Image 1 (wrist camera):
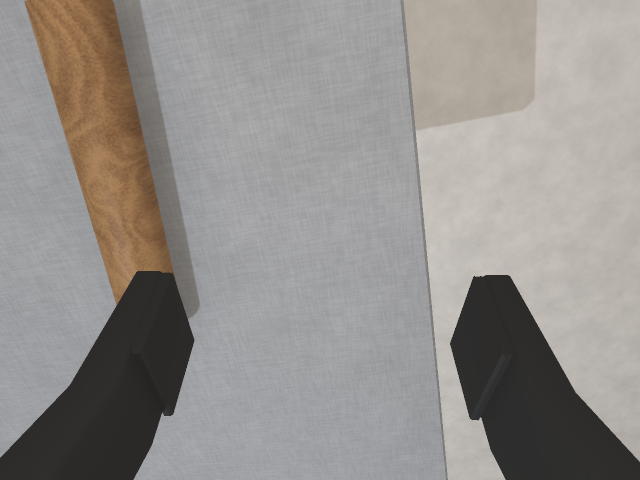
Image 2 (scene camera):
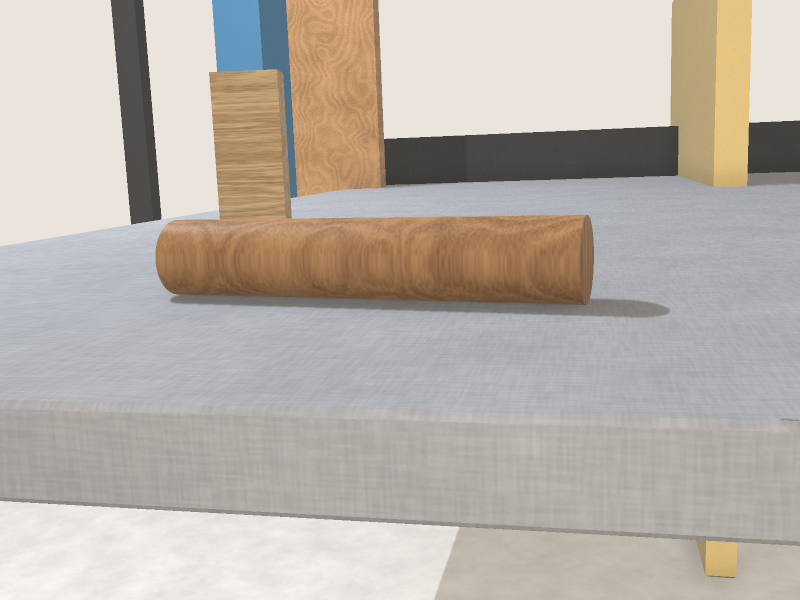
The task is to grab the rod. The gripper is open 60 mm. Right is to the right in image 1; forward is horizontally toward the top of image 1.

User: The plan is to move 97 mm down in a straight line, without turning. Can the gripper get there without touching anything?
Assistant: Yes
